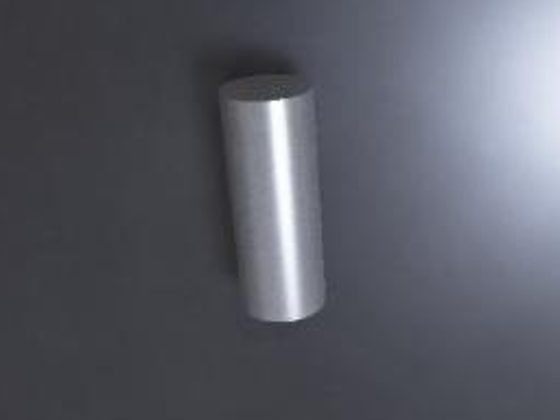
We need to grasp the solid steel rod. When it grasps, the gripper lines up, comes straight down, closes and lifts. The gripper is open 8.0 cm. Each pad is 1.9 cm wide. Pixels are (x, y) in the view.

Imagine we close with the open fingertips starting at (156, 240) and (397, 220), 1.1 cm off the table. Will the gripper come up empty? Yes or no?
No
